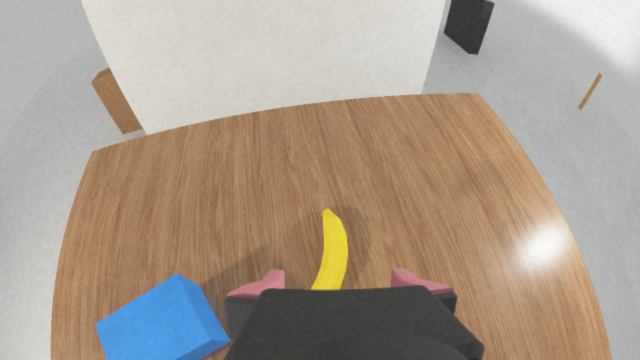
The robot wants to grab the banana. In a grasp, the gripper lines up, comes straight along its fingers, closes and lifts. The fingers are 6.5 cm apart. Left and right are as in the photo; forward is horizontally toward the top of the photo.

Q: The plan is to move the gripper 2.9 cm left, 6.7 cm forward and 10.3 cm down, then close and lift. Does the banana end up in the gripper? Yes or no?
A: No
